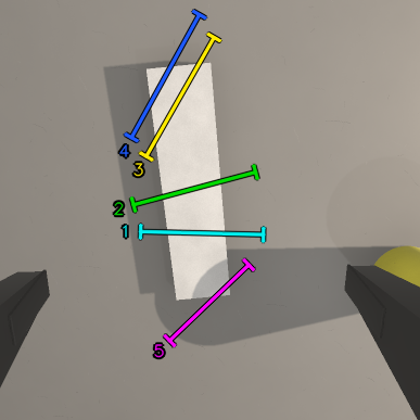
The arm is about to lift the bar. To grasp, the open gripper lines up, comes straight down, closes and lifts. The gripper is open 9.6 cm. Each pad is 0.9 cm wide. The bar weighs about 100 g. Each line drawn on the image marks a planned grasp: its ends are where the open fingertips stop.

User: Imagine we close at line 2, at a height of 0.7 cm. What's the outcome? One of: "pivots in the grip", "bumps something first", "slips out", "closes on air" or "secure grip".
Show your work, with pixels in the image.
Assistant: Open fingertips: (133, 204) and (255, 172)
Way in: clear.
The fingers overlap it by 0.8 cm from their tips.
Width at the pads: 4.5 cm
Once gripped, the pads press on it about 10° from head-on.
Weight: about 100 g
Center of mass: (192, 189), 0.1 cm horizontally from the middle of where it's gripped
The pads can hold that.
Answer: secure grip
